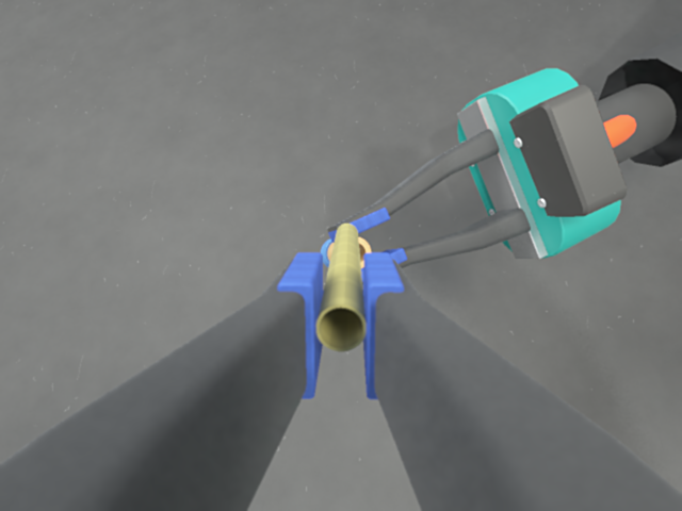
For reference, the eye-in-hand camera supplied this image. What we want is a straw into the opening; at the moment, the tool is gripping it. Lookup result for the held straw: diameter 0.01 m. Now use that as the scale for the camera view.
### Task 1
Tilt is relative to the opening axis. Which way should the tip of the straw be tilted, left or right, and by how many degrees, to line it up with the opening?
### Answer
Left, 13.6 degrees
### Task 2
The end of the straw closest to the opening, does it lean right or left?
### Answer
It leans right.
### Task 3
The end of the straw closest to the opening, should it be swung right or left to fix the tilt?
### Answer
It should be swung left.
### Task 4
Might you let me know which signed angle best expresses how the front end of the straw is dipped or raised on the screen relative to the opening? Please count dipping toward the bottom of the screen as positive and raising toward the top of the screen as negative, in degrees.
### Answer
-12.6°
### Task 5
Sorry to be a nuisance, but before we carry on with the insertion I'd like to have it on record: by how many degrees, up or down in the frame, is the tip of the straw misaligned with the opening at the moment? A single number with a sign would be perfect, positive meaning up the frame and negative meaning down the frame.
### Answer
+12.6°
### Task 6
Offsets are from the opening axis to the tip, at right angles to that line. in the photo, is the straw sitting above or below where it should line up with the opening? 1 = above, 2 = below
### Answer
1
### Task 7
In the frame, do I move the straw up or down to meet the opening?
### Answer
down
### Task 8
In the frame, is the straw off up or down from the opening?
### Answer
up
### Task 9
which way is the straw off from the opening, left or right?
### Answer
left
